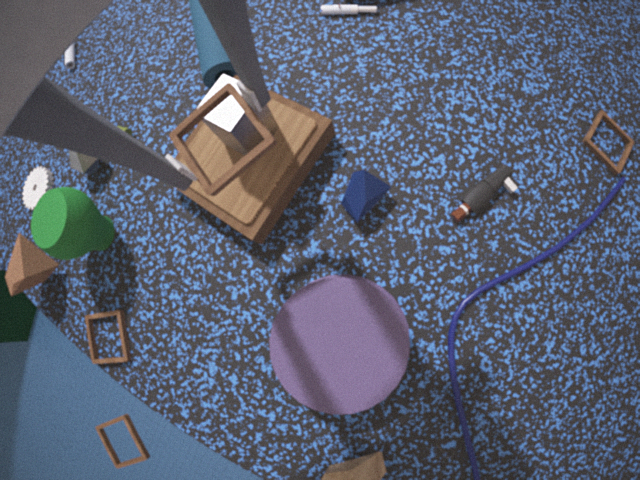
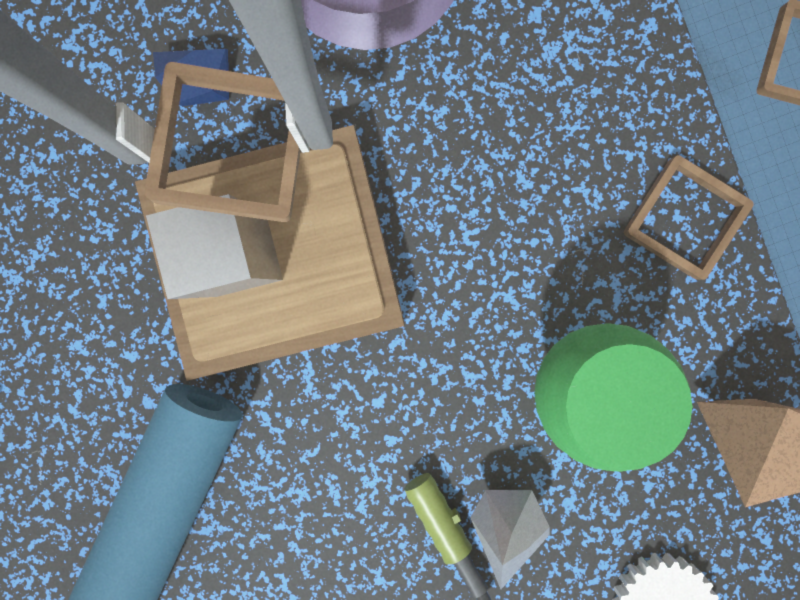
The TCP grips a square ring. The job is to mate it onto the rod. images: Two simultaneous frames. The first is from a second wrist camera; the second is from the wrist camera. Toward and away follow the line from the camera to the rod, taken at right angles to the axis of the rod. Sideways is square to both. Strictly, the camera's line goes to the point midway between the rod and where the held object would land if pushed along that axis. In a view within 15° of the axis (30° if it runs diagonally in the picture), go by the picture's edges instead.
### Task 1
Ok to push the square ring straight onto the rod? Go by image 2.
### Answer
Not yet. Tilt the square ring's tail end 8° down in the image and 4° away from the camera, pivoting on its leading end. Twist it 21° counterclockwise, as seen from its tail end. Shift the square ring 28.9 mm down in the image and 2.7 mm away from the camera. Then guide it straight on.

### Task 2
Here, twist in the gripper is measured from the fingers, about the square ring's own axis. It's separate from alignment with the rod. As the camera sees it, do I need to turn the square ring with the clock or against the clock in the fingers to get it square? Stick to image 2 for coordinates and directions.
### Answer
against

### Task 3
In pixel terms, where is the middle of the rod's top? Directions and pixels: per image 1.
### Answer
(226, 101)

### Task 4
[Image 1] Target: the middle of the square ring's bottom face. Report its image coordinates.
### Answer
(223, 139)

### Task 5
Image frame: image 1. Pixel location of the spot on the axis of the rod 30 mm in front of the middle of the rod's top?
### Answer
(201, 68)

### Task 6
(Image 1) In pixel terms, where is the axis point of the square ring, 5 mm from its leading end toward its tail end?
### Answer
(218, 136)

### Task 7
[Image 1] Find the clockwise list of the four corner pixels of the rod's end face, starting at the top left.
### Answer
(223, 74), (259, 90), (229, 131), (194, 112)

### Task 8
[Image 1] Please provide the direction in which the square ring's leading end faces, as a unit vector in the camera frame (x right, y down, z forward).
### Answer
[0.14, 0.01, 0.99]

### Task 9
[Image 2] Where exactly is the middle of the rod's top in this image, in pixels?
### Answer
(198, 246)

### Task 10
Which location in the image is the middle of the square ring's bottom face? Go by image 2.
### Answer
(231, 147)

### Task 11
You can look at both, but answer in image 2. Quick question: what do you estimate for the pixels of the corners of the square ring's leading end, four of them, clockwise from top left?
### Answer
(172, 70), (308, 93), (290, 223), (150, 203)

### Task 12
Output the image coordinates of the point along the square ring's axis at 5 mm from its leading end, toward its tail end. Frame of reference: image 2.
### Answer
(227, 140)

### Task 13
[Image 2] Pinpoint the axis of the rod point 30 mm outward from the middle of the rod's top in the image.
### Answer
(149, 237)

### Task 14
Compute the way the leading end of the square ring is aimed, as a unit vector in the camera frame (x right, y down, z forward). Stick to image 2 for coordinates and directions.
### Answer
[-0.11, 0.07, 0.99]

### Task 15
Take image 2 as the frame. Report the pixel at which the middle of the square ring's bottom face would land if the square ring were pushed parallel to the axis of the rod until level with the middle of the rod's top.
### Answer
(246, 159)

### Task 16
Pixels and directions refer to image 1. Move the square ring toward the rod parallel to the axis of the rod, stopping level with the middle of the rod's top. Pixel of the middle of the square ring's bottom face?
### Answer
(234, 151)
